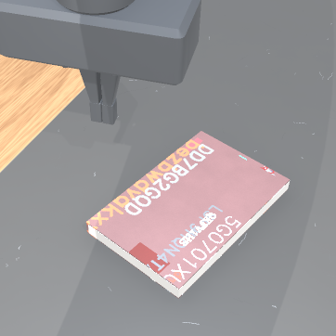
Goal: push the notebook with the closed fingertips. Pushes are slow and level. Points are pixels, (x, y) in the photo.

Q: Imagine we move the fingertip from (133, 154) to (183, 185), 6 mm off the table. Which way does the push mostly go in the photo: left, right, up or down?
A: right

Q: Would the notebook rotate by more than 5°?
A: Yes
